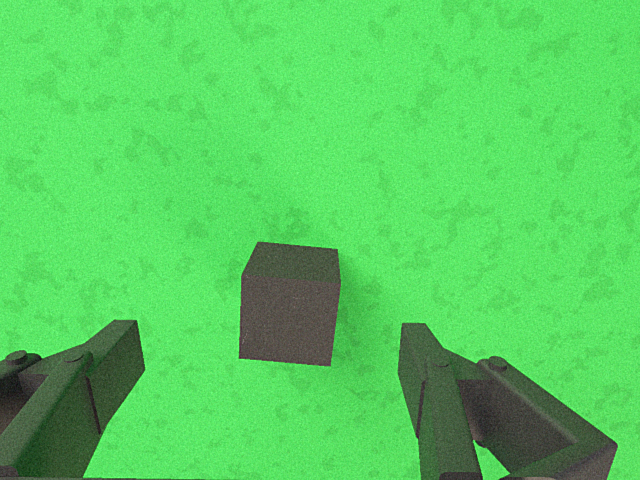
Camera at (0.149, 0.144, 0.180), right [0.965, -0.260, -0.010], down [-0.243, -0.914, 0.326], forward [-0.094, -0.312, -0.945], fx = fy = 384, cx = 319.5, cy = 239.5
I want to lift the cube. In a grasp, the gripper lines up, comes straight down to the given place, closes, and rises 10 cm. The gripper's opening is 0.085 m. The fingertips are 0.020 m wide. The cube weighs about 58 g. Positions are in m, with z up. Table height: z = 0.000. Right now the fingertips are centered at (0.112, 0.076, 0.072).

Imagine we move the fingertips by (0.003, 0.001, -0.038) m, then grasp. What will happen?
It's held firmly, and lifts cleanly.

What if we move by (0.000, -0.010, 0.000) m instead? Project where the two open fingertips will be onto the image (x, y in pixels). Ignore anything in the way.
(153, 370) and (405, 373)

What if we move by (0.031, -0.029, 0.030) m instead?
(240, 475) and (554, 479)
